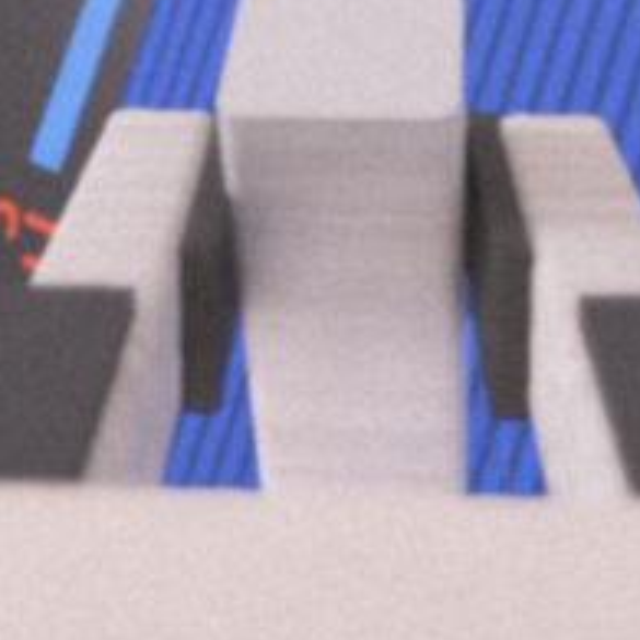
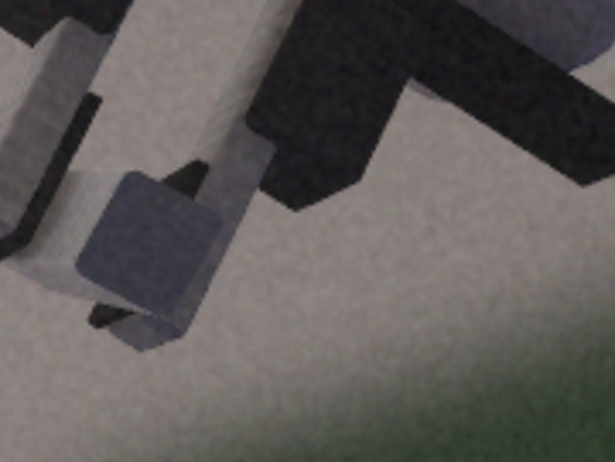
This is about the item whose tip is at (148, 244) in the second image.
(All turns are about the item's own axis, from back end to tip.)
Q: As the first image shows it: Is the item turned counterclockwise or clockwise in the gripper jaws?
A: Clockwise
